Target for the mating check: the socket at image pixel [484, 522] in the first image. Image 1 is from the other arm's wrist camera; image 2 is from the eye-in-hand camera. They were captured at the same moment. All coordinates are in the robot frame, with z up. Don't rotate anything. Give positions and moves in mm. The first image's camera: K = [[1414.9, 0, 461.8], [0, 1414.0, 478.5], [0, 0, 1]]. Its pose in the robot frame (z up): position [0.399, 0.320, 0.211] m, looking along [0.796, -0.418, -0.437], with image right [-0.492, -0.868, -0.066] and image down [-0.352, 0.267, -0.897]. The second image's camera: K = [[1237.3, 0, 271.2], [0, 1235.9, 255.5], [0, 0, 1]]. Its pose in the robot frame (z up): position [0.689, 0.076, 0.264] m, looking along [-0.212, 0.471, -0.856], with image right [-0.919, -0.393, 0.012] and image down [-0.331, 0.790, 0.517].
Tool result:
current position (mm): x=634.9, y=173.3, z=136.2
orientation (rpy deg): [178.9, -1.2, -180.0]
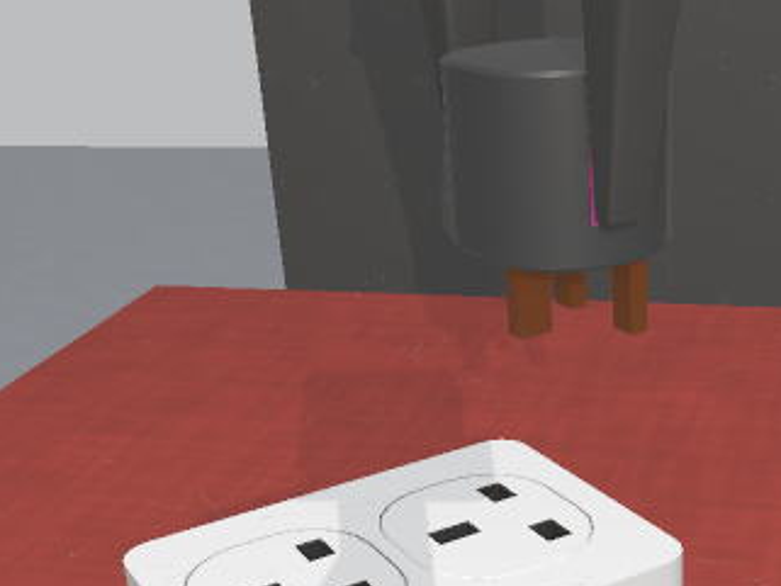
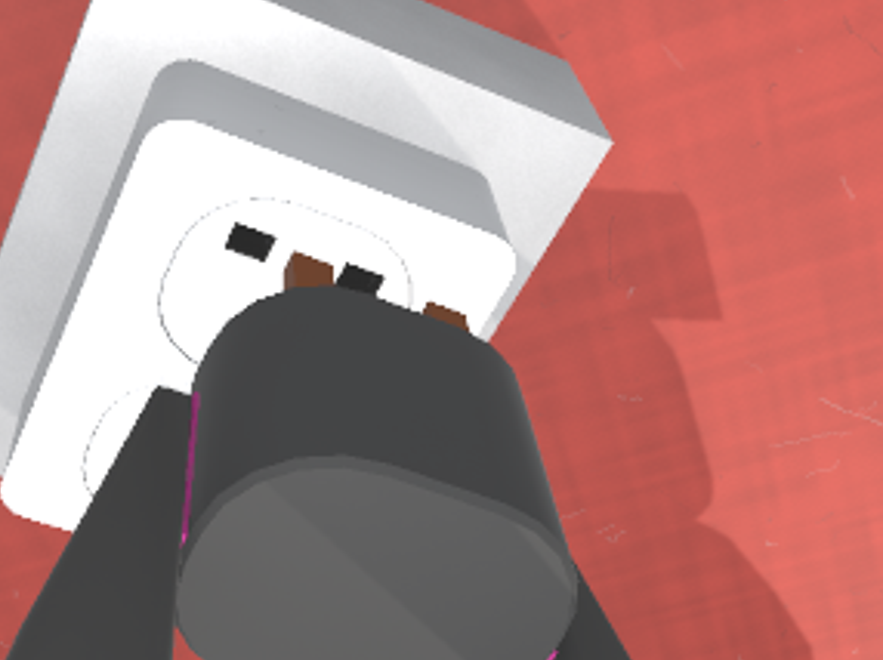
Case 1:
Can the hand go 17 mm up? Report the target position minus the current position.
x=0.0, y=0.0, z=17.0
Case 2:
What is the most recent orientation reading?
[178.9, -1.2, -180.0]
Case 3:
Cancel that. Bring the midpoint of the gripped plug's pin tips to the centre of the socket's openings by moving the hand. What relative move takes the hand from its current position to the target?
x=0.5, y=20.9, z=-39.7
